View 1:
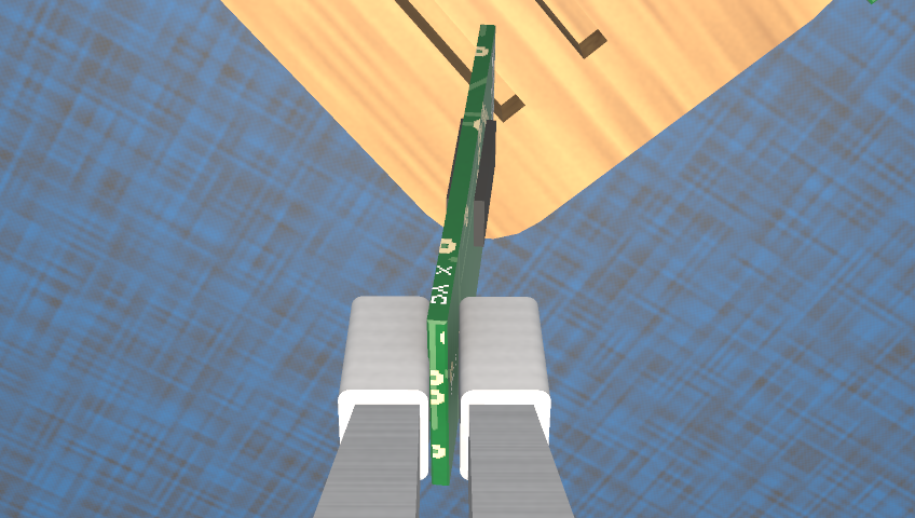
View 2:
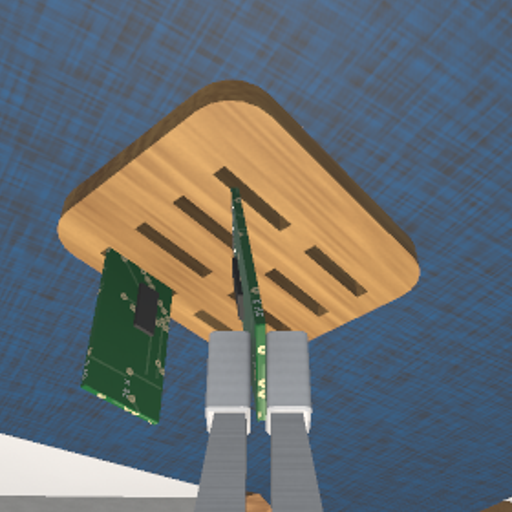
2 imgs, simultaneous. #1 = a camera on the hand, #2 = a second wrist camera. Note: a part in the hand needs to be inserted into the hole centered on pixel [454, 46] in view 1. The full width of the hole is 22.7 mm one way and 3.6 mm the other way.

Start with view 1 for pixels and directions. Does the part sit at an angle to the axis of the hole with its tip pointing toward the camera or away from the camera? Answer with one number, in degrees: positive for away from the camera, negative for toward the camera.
-13.4
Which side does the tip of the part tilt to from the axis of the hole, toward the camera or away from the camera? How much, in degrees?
Toward, 13.4°
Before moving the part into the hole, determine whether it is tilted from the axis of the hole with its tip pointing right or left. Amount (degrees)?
Right, 7.8°
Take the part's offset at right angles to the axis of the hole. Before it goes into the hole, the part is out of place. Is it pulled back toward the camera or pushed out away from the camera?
Pushed out
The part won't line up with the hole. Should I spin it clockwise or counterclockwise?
Spin it 40.8° counterclockwise.
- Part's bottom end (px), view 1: (486, 105)
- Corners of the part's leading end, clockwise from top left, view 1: (480, 23), (495, 24), (492, 179), (478, 178)
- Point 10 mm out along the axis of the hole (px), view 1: (455, 74)
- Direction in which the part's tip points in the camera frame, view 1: [0.11, -0.67, 0.74]
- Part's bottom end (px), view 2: (236, 231)
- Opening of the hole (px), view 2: (253, 200)
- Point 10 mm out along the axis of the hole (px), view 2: (253, 232)
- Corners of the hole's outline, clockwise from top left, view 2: (212, 174), (224, 165), (291, 224), (279, 231)
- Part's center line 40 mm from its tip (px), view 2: (258, 358)
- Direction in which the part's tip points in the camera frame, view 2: [-0.12, -0.61, 0.79]
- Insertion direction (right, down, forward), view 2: [0.00, -0.78, 0.62]
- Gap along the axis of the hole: 13 mm
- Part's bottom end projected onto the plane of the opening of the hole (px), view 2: (237, 191)
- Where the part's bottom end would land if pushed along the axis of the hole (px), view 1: (483, 68)
